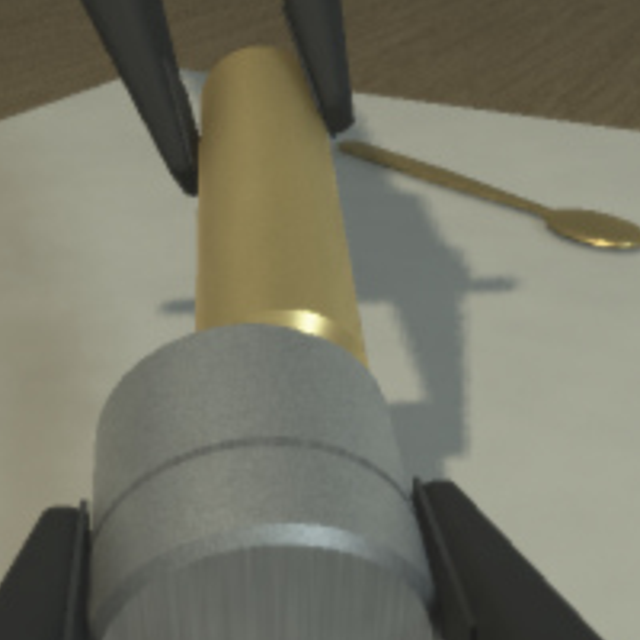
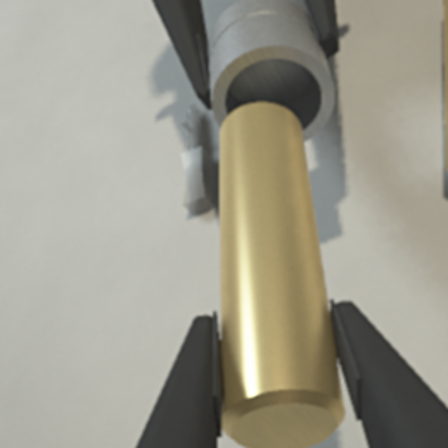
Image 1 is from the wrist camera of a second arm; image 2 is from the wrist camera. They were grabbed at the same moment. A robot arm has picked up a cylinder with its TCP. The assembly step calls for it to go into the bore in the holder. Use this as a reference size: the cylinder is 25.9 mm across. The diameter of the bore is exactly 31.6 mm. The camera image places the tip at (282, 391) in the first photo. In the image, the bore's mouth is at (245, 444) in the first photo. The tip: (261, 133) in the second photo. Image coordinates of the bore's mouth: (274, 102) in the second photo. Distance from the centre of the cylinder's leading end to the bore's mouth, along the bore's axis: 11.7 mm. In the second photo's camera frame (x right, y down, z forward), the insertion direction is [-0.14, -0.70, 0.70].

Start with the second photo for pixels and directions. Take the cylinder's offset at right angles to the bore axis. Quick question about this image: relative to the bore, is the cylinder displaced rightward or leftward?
It's displaced leftward.

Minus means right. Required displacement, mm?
-5.7 mm

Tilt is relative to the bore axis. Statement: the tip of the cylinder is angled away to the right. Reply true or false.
true

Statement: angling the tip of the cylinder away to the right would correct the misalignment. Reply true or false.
false

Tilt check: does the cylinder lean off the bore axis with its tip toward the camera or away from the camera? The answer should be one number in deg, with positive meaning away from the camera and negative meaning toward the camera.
-1

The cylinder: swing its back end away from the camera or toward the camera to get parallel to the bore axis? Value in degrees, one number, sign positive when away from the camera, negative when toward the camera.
-1

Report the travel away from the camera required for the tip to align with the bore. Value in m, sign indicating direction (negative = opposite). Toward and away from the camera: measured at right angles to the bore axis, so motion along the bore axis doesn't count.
-0.0028

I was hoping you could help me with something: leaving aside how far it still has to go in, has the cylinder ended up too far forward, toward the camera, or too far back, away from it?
back
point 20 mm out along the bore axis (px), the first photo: (236, 354)
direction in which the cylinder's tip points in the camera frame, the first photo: [0.08, 0.58, -0.81]
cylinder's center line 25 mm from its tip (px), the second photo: (265, 186)
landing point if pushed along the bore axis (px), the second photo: (257, 111)
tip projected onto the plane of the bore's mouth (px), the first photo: (290, 446)

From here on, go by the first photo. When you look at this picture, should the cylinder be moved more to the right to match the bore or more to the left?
left

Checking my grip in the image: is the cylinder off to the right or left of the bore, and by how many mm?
Right, 6.1 mm

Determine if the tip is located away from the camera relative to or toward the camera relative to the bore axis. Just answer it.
away

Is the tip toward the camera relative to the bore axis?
no
